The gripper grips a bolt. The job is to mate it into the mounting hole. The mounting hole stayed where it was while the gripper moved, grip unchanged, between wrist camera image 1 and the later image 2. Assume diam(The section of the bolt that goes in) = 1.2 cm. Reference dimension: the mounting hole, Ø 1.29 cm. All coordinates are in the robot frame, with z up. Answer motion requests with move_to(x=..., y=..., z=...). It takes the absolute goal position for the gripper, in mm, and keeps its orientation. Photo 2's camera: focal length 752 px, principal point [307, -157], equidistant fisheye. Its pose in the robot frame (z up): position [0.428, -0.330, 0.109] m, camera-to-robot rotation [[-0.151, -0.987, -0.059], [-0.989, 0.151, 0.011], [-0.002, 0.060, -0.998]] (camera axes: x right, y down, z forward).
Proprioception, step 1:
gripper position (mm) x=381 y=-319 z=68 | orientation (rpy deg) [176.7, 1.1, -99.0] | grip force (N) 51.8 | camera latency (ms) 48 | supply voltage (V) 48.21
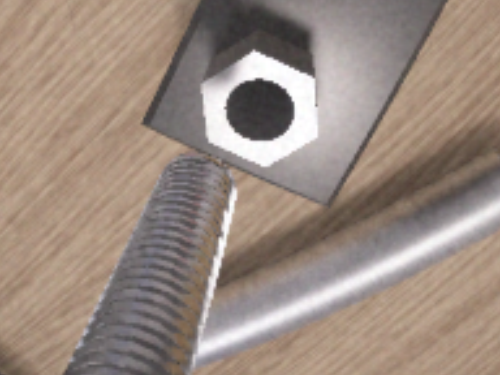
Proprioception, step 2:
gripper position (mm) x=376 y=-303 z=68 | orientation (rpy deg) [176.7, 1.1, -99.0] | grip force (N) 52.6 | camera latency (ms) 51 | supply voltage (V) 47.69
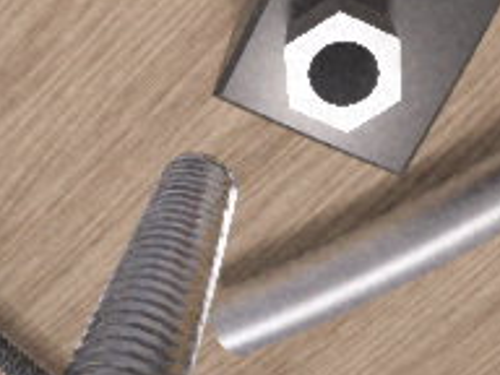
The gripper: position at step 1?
x=381 y=-319 z=68
